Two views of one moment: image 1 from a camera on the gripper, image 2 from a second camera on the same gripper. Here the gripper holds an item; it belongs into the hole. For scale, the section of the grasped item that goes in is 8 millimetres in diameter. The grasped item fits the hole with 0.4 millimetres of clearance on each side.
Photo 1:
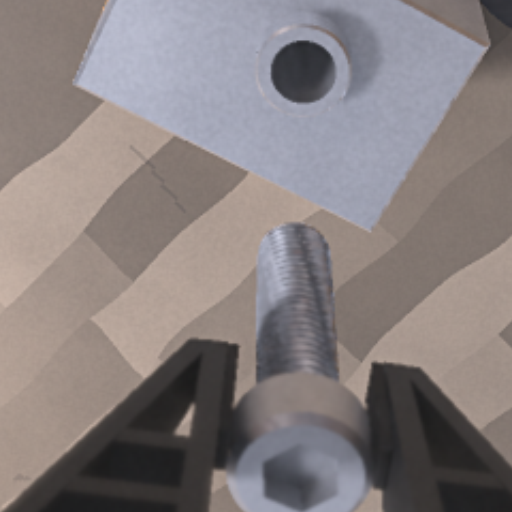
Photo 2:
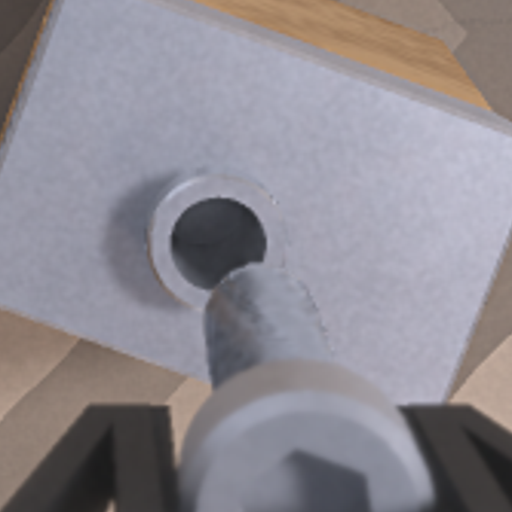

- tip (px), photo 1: [293, 253]
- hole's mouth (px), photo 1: [303, 72]
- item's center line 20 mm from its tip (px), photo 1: [296, 349]
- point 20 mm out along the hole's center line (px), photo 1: [300, 132]
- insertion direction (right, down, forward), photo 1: [0.02, -0.56, 0.83]
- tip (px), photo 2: [260, 318]
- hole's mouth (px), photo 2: [218, 244]
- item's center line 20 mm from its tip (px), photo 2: [279, 399]
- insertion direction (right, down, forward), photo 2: [0.00, -0.11, 0.99]
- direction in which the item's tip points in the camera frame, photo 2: [0.03, -0.12, 0.99]
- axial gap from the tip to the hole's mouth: 45.0 mm
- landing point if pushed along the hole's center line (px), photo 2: [215, 210]
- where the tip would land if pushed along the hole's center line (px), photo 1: [301, 95]

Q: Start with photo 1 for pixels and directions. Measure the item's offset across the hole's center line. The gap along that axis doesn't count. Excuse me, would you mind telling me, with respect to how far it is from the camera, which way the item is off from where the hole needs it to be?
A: Too far from the camera

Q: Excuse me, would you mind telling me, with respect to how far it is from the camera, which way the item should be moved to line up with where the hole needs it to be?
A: Nearer the camera

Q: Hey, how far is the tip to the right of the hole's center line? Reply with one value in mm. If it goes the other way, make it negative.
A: -0.1

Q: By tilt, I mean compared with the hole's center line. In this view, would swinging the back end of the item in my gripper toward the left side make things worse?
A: No

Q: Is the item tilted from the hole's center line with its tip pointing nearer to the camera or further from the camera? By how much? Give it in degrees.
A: further, 1 degree
